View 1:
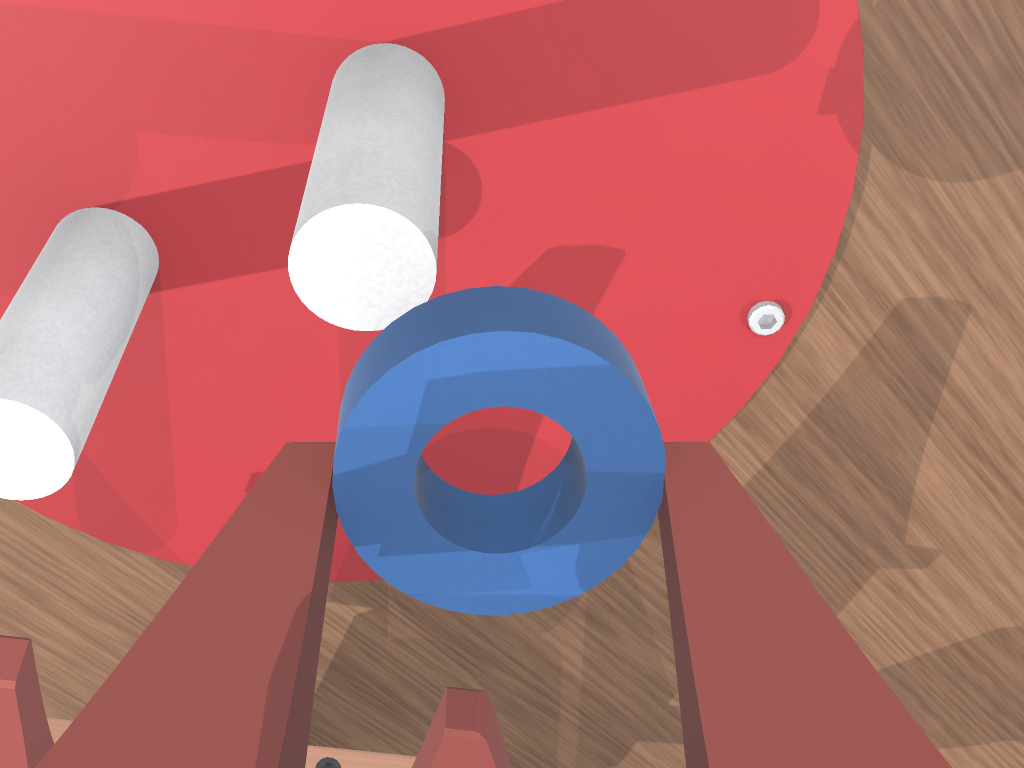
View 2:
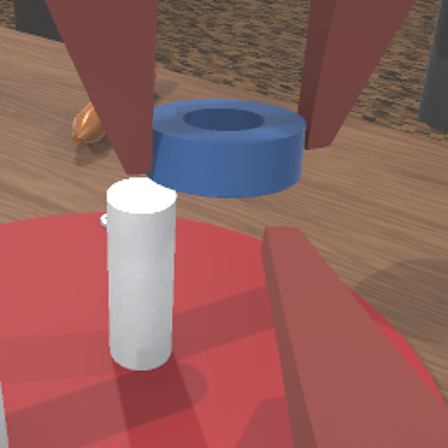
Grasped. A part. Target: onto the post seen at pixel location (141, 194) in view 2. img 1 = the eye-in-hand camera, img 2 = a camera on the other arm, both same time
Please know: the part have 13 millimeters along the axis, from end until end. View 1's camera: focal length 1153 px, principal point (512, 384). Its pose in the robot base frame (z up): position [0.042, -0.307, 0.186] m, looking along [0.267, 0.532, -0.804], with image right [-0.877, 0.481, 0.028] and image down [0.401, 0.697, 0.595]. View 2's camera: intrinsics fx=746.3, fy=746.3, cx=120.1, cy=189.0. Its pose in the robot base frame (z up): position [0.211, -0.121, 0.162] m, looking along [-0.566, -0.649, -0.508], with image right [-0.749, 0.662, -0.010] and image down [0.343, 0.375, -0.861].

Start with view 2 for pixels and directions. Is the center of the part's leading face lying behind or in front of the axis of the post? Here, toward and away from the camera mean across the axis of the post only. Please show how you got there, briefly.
View 2: leading end at (221, 169), post at (141, 194)
View 1: leading end at (494, 427), post at (362, 269)
Let g be the gap along the axis, d the offset away from view 2's camera, and s the offset to the right in view 2
s ≈ 20.4 mm
In view 2 it looks 6.4 mm out along the axis: 0.86 g + 0.51 d - 0.03 s = 6.4
In view 1 it looks 17.1 mm out along the axis: 0.52 g - 0.85 d + 0.09 s = 17.1
Solving: g = 13.8 mm, d = -9.5 mm
So: In front
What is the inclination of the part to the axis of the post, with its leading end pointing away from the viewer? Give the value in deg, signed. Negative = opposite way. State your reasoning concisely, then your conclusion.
Leading end at (221, 169)
10 mm back along its center line: (223, 130)
If it were straight, that would be at (223, 133)
The difference has a component of 3.0 px away from the viewer
At about 1.82 px/mm, that's 3.0 / 1.82 = 1.6 mm
Its rear end leans asin(1.6 / 10) = 9° that way, so its leading end points toward the viewer
So: -9
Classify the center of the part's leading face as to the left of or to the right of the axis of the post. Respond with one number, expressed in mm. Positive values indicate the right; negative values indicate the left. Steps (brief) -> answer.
Leading end at (221, 169), post at (141, 194)
Gap along the axis ≈ 13.9 mm
Pushed straight on, it lands at (217, 216)
Its miss has a component of 77.3 px to the right
Scale that way ≈ 3.79 px/mm
Offset = 77.3 / 3.79 = 20.4 mm
So: +20.4
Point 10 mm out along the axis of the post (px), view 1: (356, 312)
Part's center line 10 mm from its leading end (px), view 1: (499, 469)
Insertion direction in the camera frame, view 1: [-0.03, -0.59, 0.80]
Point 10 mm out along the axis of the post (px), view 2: (141, 162)
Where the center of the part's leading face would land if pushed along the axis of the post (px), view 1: (492, 364)
